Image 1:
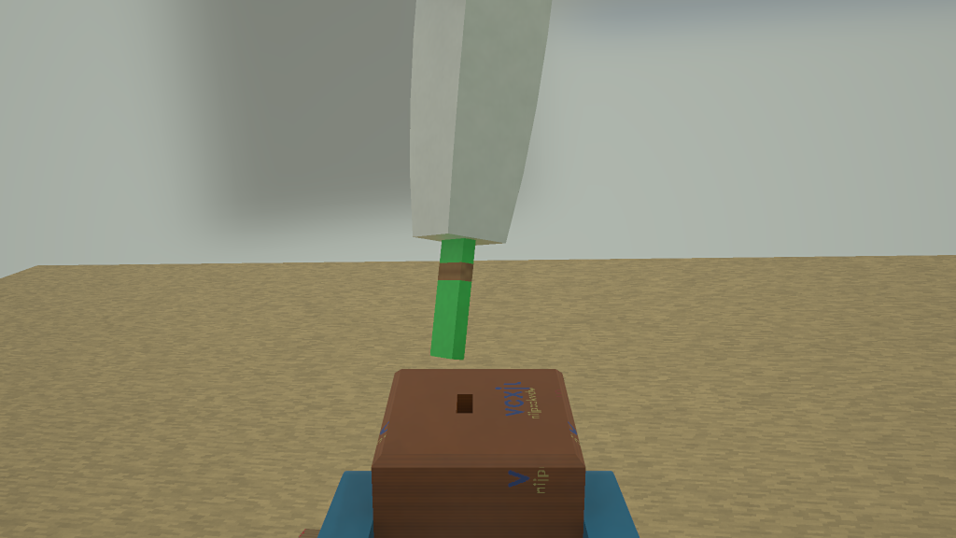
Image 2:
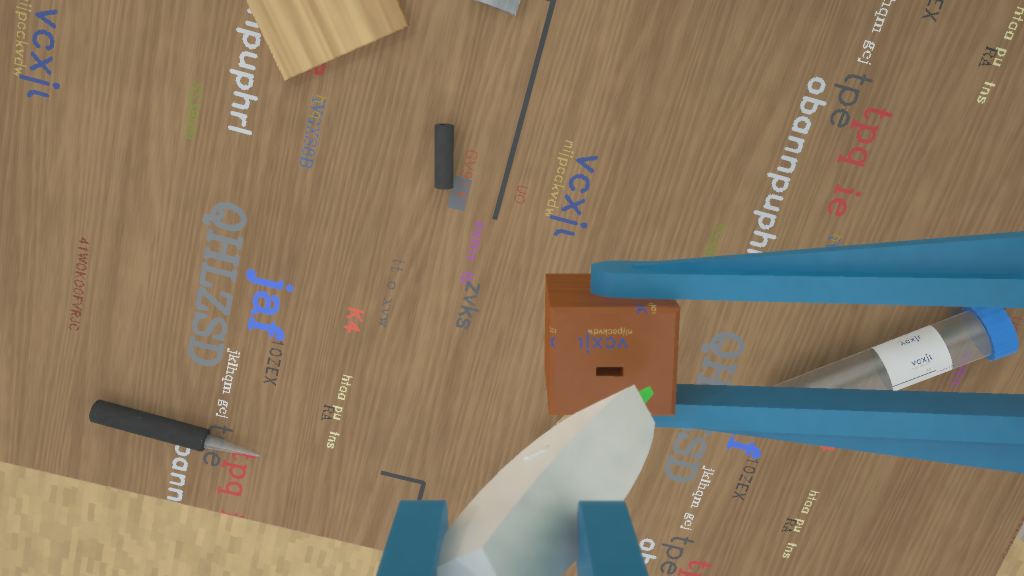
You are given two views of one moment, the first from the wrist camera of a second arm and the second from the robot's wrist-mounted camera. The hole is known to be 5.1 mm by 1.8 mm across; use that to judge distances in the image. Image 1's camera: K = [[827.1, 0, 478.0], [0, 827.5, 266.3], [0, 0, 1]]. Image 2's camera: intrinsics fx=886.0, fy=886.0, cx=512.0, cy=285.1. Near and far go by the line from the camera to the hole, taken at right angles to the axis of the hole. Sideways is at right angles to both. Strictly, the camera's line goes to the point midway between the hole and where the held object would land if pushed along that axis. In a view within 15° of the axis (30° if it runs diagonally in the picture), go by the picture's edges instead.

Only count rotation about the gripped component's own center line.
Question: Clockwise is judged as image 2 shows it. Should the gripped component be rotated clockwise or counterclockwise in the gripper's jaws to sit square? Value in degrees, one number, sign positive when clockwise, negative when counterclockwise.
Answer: 30

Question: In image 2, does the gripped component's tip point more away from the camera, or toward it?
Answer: away

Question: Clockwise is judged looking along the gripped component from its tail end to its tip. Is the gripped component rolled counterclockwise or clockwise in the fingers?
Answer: counterclockwise
